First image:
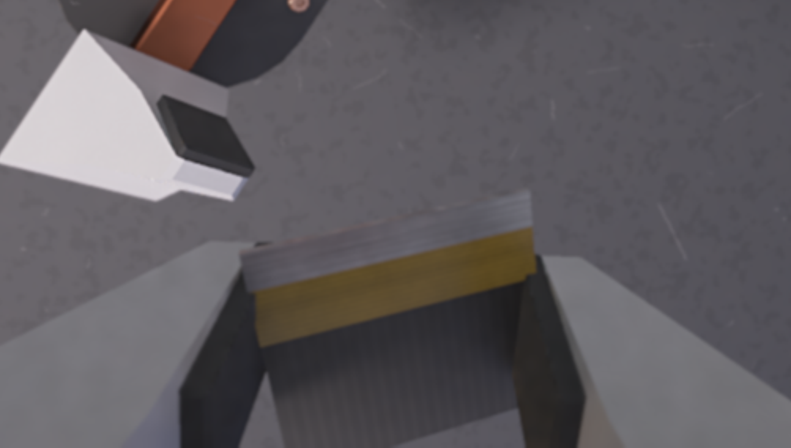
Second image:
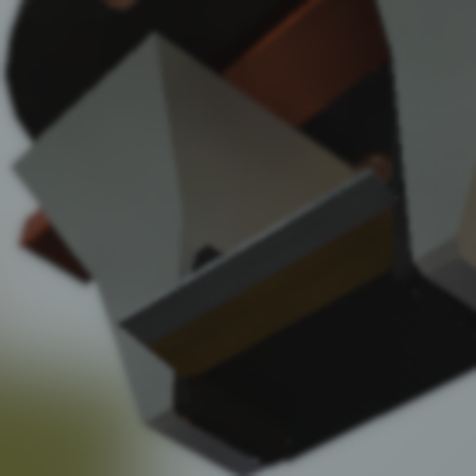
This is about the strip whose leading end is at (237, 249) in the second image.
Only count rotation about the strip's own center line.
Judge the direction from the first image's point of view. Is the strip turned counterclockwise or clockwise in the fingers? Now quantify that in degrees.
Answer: counterclockwise, 10°
